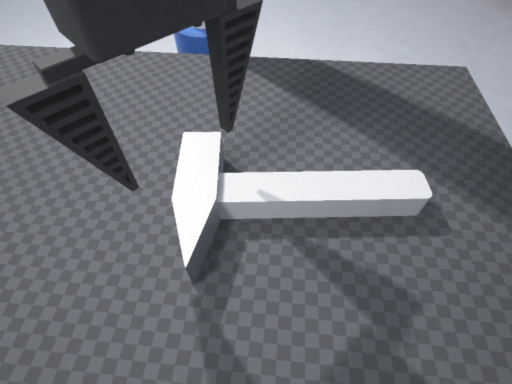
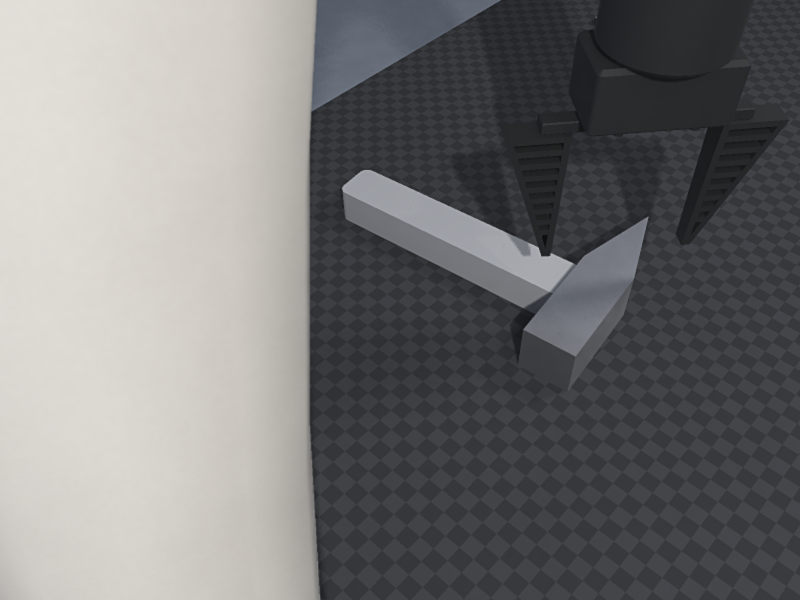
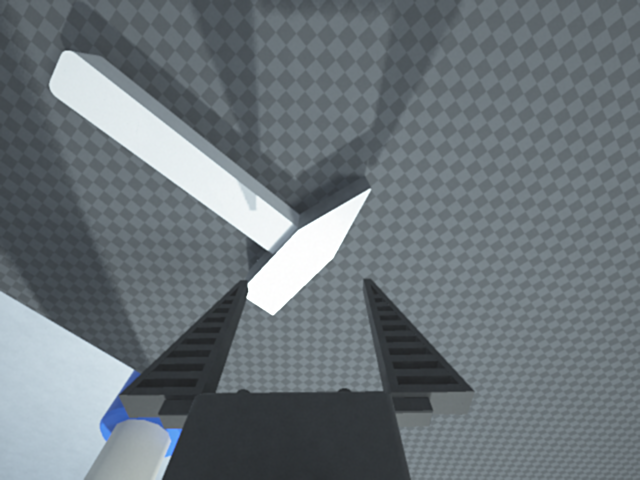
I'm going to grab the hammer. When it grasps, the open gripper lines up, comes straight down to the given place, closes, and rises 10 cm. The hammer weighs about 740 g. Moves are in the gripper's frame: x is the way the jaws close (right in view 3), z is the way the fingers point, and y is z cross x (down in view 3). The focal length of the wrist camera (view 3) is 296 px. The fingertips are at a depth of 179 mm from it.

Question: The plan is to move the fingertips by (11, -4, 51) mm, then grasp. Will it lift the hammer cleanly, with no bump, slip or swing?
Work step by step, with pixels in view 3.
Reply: Open fingertips: (276, 240) and (368, 239)
Their height above the table: 8 mm
Way in: a finger hits the hammer at (272, 260).
Answer: No

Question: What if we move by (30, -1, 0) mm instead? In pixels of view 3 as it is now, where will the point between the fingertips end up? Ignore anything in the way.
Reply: (355, 282)

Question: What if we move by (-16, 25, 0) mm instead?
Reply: (282, 317)

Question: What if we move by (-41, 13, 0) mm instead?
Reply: (240, 303)

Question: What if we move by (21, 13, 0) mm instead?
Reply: (340, 301)

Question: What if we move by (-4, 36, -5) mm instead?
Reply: (301, 336)

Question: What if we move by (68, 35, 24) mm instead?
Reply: (402, 304)
